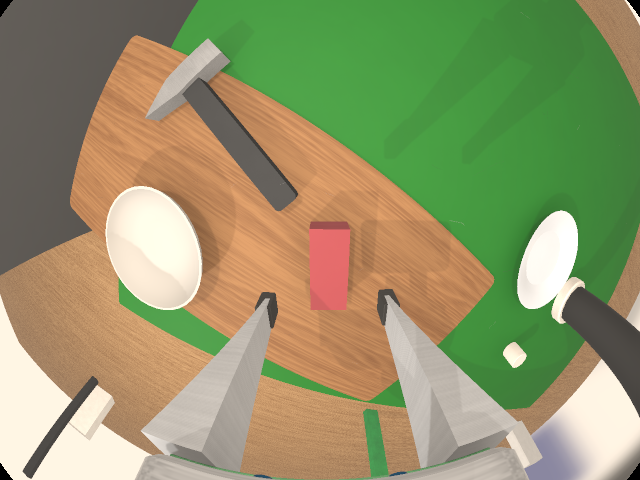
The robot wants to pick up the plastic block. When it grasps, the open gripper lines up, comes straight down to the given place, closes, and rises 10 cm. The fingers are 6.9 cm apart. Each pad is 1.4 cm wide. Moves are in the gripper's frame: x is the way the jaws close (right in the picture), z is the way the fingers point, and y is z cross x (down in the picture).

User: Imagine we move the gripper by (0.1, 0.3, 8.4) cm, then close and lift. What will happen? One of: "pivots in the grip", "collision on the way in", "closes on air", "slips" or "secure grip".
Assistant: secure grip

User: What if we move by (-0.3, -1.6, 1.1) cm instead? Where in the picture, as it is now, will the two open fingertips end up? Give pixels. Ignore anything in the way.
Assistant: (273, 275) and (371, 273)

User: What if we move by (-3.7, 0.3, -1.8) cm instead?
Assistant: (219, 319) and (323, 322)
